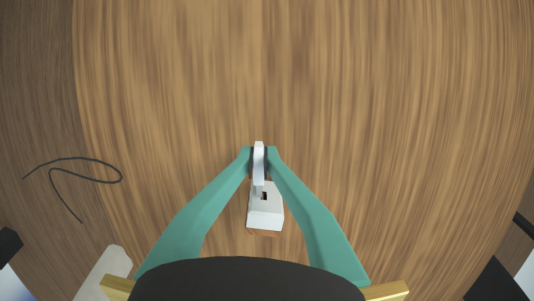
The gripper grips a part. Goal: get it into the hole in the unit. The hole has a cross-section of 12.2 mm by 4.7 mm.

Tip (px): (259, 193)
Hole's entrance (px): (263, 195)
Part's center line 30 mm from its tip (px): (258, 157)
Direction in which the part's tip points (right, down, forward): [0.00, 0.93, 0.36]
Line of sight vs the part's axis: 58°
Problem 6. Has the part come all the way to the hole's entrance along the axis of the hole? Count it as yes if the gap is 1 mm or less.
Yes
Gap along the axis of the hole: 0 mm
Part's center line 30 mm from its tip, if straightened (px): (265, 157)
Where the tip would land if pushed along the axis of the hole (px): (259, 194)
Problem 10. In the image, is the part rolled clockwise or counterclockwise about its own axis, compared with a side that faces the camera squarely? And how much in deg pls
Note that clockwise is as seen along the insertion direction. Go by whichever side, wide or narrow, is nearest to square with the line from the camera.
Unclear from this view: probably between 8° clockwise and 21° counterclockwise. A closer look or another angle would help.
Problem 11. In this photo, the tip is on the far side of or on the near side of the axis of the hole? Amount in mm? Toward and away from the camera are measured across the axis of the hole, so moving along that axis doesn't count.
Far side, 1 mm
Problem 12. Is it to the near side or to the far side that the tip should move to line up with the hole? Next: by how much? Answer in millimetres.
Near side, 1 mm
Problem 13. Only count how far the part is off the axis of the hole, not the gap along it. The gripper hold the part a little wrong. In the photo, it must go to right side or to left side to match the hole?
Right side
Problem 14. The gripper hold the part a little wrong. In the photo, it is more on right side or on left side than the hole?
Left side
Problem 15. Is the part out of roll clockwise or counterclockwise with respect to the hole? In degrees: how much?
Hard to tell from this view: somewhere between 15° clockwise and 14° counterclockwise. I'd look again from closer, or from another side.
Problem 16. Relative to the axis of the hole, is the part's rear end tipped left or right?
Left
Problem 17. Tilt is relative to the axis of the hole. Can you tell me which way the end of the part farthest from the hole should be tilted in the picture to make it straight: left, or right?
Right
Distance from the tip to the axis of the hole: 4 mm
